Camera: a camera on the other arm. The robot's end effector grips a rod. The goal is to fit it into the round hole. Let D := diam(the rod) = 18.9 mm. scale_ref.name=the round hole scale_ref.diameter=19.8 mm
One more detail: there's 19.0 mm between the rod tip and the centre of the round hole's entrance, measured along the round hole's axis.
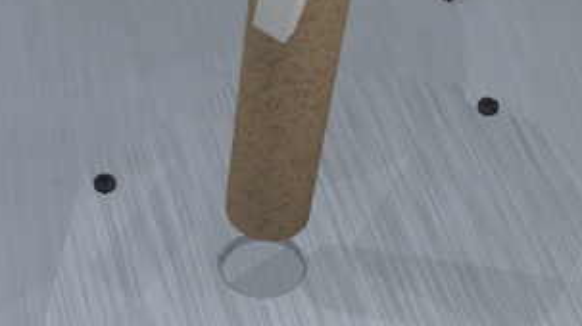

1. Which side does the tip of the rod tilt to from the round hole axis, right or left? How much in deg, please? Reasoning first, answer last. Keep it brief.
Tip at [267, 209]
50 mm back along its center line: [293, 34]
If it were straight, that would be at [269, 39]
The difference has a component of 24.8 px right
At about 5.22 px/mm, that's 24.8 / 5.22 = 4.8 mm
Its rear end leans asin(4.8 / 50) = 6° that way, so its tip points left
Answer: 6 deg left
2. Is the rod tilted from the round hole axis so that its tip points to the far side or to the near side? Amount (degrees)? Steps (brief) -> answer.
Tip at [267, 209]
50 mm back along its center line: [293, 34]
If it were straight, that would be at [269, 39]
The difference has a component of 6.0 px to the far side
At about 3.66 px/mm, that's 6.0 / 3.66 = 1.6 mm
Its rear end leans asin(1.6 / 50) = 2° that way, so its tip points to the near side
Answer: 2 deg to the near side
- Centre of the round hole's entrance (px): [262, 261]
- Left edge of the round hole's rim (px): [220, 261]
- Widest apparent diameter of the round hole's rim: 84 px
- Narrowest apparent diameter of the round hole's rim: 66 px
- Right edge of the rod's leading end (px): [309, 212]
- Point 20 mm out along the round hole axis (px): [263, 205]
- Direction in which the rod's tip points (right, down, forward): [-0.11, 0.56, 0.82]
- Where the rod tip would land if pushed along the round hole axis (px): [267, 261]
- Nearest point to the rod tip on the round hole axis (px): [263, 208]
